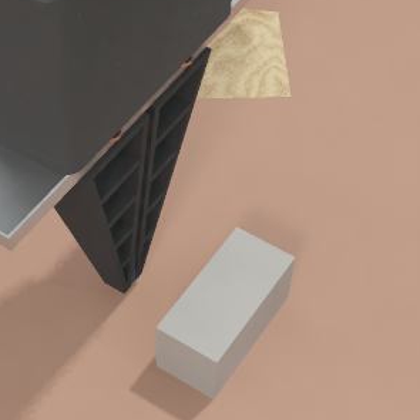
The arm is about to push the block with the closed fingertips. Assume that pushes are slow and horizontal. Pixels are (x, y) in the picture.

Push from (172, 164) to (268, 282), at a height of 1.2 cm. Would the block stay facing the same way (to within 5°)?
No
